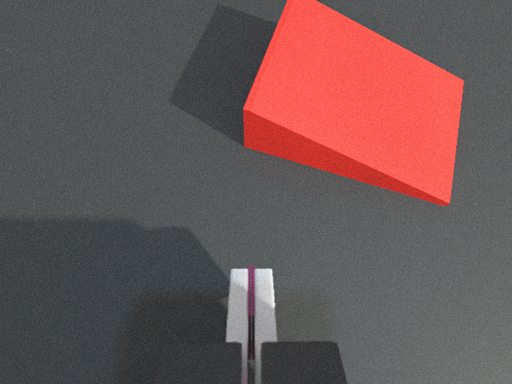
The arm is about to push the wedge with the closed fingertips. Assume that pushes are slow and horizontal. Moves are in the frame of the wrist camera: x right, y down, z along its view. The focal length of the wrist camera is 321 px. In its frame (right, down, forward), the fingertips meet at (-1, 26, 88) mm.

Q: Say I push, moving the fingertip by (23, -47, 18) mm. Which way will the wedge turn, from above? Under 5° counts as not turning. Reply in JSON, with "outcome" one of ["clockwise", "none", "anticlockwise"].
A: {"outcome": "none"}

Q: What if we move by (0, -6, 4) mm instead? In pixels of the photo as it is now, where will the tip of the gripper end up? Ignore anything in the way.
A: (251, 264)

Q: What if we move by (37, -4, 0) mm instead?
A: (386, 272)
